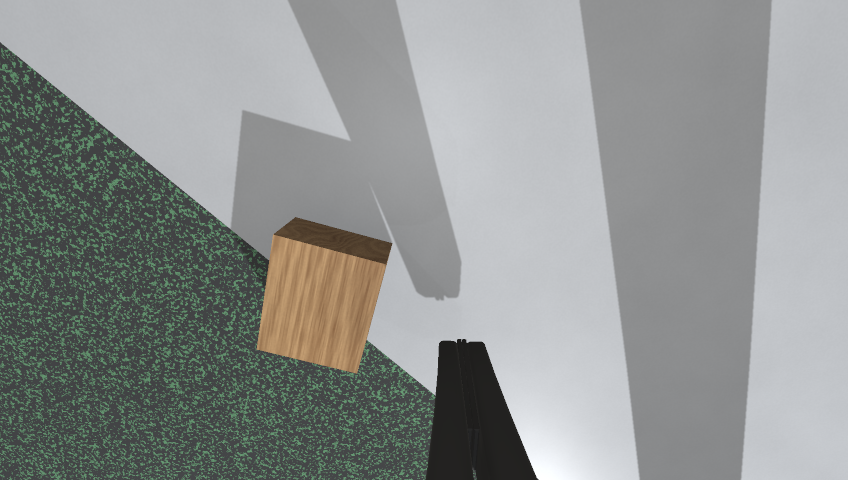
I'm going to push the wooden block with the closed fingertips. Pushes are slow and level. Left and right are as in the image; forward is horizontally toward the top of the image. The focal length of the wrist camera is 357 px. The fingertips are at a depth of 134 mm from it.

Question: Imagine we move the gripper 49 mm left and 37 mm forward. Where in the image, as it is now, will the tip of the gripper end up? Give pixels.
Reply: [319, 264]

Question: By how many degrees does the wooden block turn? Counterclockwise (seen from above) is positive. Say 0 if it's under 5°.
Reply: 31
